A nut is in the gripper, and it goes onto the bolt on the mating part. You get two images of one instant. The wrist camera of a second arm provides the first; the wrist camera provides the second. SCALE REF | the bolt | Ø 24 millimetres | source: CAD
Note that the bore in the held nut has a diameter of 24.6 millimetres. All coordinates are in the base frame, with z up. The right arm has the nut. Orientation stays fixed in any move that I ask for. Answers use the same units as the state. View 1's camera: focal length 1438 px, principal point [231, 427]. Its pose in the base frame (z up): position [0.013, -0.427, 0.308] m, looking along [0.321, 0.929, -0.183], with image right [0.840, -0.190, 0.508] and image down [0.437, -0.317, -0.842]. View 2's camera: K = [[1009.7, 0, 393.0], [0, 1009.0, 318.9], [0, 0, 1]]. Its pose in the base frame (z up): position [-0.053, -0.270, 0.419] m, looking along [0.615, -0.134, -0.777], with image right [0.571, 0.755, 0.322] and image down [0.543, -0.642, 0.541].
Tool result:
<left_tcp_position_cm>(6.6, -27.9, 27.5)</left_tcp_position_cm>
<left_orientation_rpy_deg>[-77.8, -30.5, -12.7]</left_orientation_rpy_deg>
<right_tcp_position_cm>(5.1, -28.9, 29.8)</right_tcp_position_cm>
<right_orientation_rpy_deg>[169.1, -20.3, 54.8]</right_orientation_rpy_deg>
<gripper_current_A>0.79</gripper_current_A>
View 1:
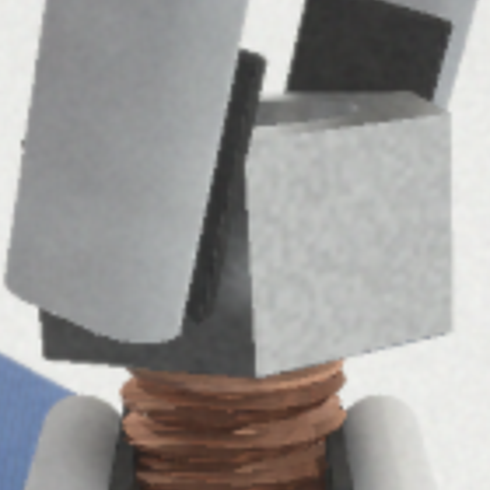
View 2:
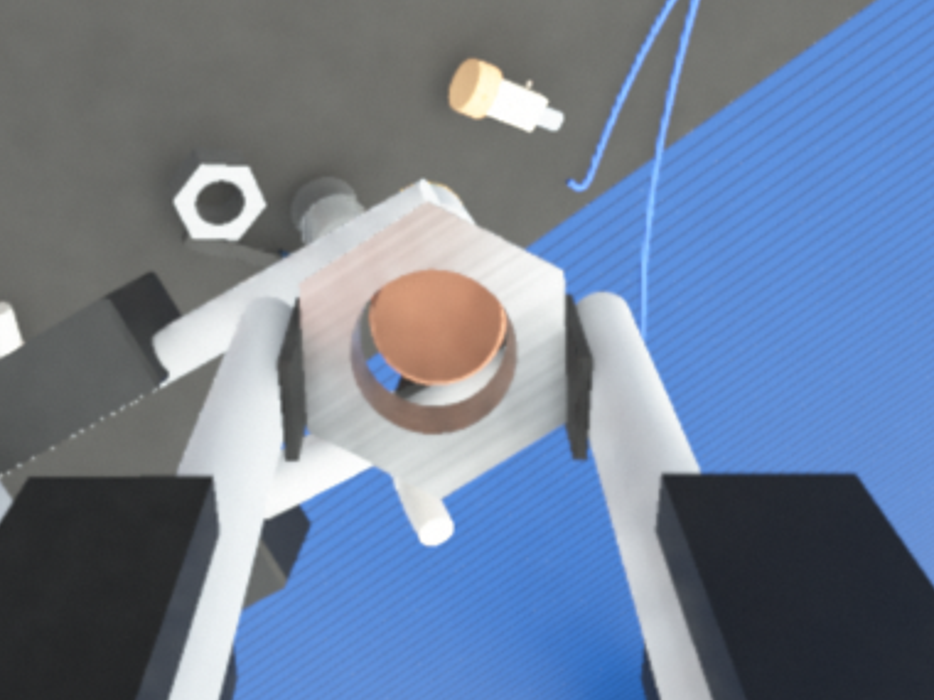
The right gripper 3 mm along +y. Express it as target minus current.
(0.0, 0.3, 0.0)
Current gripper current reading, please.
0.79 A
